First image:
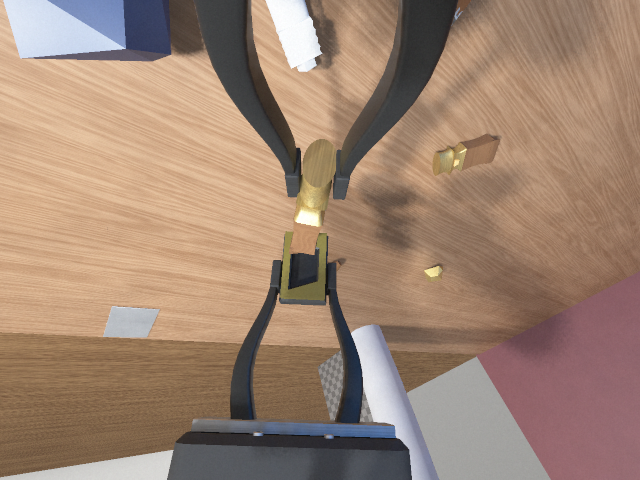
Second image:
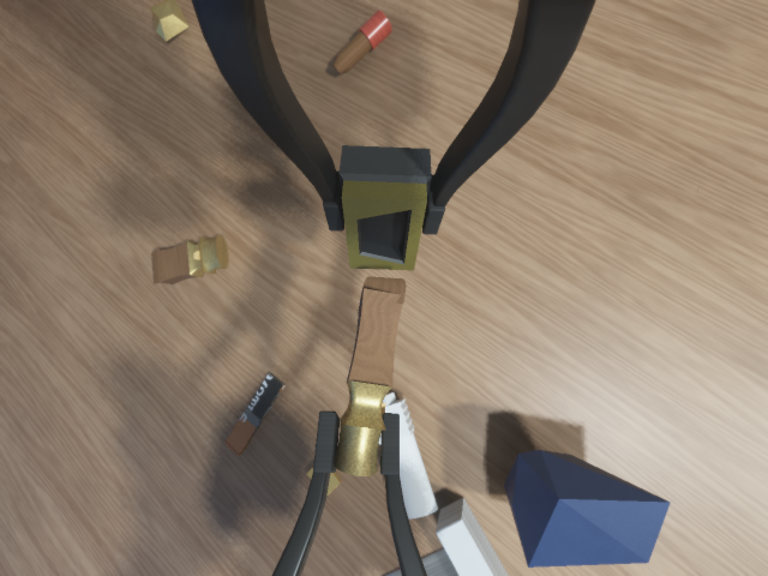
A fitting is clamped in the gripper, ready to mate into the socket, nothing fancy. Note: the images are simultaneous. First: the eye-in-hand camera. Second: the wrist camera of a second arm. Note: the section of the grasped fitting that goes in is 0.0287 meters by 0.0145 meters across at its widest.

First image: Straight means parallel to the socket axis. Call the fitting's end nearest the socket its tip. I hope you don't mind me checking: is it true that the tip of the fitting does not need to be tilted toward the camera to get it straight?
Yes

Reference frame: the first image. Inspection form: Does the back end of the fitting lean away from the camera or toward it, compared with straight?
The back end leans 11° away from the camera.

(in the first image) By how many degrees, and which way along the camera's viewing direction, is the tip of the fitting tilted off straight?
11° toward the camera

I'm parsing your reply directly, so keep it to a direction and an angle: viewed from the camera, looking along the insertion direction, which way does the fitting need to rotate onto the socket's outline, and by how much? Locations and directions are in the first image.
counterclockwise 7°

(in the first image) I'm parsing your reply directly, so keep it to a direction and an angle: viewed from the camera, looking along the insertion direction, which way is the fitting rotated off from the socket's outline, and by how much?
clockwise 7°

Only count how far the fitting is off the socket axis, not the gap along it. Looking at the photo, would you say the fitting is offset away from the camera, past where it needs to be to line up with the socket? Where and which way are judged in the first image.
Yes

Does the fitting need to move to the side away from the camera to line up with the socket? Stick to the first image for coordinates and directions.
No

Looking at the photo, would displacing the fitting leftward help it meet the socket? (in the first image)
Yes

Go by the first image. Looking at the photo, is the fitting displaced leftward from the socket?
No

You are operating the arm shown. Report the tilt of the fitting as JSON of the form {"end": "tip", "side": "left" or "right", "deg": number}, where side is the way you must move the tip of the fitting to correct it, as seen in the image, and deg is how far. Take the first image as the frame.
{"end": "tip", "side": "right", "deg": 7}
